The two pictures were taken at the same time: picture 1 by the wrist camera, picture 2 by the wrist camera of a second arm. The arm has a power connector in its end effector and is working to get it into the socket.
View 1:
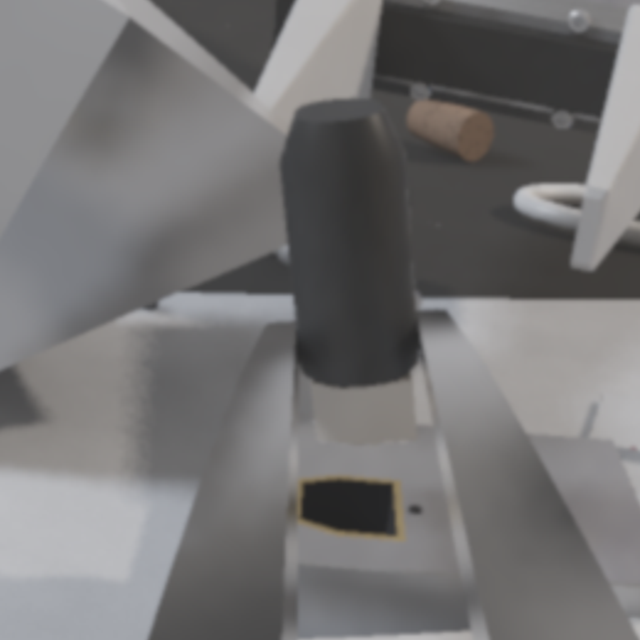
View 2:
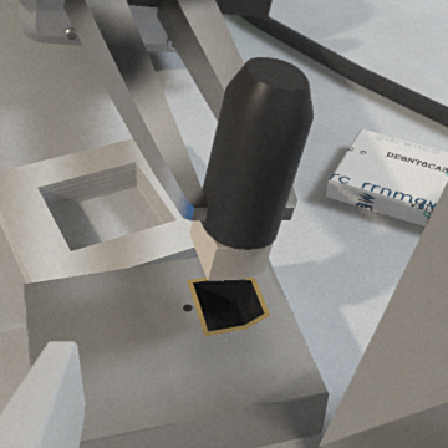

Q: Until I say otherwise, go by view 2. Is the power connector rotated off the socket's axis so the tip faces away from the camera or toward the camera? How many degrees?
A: toward, 4 degrees
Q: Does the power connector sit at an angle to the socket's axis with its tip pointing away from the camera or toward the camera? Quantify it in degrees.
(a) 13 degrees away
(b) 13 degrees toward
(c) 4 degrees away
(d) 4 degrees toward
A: d
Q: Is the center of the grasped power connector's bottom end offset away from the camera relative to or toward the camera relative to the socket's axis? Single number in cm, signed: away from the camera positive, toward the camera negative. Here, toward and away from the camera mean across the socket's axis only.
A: -0.01
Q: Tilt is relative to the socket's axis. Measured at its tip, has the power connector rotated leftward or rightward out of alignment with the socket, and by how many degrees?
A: Leftward, 10°
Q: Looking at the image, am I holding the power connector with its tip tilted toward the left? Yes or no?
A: Yes
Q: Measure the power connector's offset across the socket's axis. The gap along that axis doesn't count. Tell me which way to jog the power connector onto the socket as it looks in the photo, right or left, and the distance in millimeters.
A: Right, 0.8 millimeters
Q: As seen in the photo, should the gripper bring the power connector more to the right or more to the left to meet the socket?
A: It should bring it more to the right.
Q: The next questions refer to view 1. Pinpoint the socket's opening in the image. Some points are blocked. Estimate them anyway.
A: [348, 505]
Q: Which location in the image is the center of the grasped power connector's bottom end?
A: [364, 419]
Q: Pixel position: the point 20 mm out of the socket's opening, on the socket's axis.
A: [364, 376]
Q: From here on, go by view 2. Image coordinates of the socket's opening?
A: [229, 301]
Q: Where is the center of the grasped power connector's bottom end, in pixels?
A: [227, 256]
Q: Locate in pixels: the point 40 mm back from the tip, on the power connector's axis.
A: [273, 89]
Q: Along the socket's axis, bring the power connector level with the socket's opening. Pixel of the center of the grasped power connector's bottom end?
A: [225, 301]
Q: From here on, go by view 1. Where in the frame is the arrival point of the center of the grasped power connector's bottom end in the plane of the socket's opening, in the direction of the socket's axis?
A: [353, 505]
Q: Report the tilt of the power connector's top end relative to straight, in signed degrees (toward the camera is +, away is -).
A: +2°
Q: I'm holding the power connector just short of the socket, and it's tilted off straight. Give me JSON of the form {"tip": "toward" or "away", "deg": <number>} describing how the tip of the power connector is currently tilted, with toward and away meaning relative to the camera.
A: {"tip": "away", "deg": 2}
